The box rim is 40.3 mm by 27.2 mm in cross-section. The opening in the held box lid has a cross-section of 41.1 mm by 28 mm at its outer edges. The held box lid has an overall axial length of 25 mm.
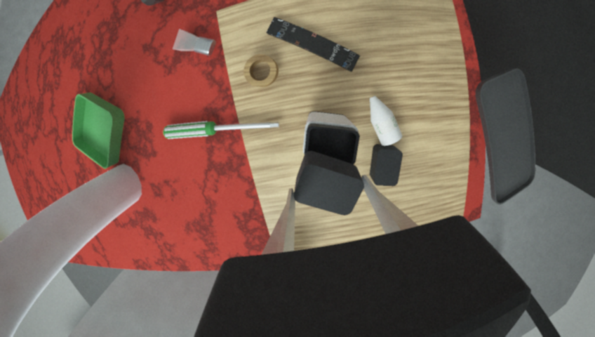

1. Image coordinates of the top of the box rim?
x=331, y=146

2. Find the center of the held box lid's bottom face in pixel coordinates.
x=326, y=175

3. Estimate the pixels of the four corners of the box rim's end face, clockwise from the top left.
x=306, y=125, x=360, y=131, x=355, y=166, x=303, y=160

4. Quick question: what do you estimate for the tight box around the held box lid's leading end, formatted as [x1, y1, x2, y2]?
[294, 148, 360, 198]

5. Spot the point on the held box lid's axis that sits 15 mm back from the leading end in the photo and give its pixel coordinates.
x=328, y=184

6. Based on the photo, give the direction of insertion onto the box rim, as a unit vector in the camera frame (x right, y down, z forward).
[0.08, -0.33, 0.94]

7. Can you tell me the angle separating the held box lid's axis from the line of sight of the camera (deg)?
27

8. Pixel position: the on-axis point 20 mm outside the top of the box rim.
x=333, y=153

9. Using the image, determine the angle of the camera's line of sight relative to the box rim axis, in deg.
14

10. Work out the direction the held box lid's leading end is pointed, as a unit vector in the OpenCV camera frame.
[0.06, -0.42, 0.91]

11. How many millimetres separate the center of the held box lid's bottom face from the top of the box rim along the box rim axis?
Unclear from nearly end-on: probably 0 to 16 mm. A look from the side would settle it.

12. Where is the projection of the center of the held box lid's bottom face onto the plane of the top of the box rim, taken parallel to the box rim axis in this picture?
x=326, y=173

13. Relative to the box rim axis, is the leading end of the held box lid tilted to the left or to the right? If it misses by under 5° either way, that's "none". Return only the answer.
none

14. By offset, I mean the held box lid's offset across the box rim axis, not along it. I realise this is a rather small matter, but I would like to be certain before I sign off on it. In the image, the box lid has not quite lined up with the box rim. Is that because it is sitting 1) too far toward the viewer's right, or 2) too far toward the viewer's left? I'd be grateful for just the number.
2

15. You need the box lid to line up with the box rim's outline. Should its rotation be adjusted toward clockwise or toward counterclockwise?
It should be adjusted toward counterclockwise.

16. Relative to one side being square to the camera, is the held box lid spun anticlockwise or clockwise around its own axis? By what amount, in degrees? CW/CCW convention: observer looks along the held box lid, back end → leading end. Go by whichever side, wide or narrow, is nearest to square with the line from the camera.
27° clockwise

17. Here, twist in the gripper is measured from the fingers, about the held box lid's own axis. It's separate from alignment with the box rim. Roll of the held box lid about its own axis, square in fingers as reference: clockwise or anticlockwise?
Clockwise

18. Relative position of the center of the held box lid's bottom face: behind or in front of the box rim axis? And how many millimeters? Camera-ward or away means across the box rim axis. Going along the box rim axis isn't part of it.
21 mm behind

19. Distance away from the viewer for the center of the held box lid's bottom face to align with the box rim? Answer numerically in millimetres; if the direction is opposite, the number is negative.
-21

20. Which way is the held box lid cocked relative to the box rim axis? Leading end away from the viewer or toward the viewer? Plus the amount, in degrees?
5° toward

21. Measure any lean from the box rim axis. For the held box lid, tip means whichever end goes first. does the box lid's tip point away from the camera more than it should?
no

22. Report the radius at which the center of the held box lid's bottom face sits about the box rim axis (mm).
22
